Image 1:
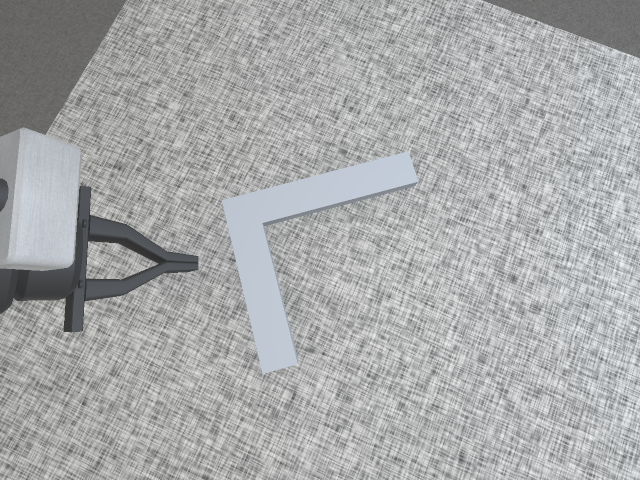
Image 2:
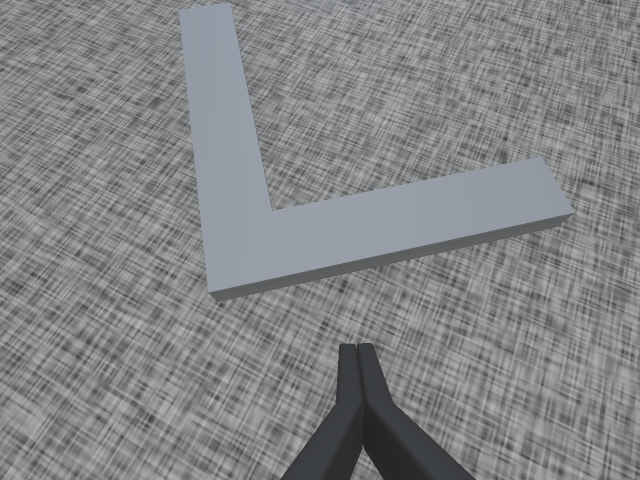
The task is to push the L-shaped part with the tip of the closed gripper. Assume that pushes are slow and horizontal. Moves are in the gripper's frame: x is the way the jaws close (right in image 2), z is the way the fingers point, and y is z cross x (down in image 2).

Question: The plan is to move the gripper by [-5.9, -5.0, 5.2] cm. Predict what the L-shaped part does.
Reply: It slides, and turns clockwise by about 25° (seen from above).
